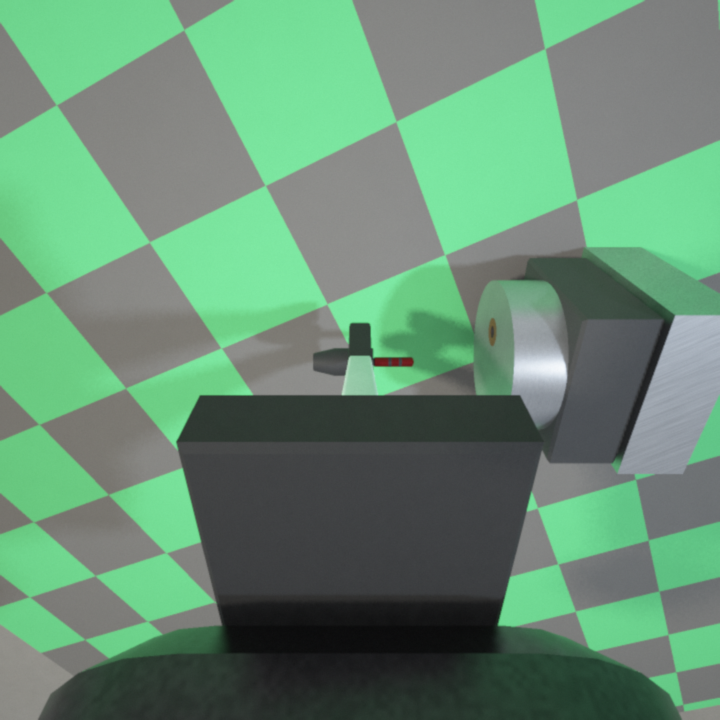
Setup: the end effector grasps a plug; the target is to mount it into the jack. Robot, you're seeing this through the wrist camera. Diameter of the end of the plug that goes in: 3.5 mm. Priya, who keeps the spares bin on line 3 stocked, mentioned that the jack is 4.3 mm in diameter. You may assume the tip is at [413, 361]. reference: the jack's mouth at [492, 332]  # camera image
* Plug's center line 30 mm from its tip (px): [327, 361]
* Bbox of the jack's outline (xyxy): [490, 325, 494, 338]
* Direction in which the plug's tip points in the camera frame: [1.00, 0.00, 0.00]
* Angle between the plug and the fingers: 90 deg
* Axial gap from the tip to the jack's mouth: 27.1 mm
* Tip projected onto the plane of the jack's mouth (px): [491, 361]
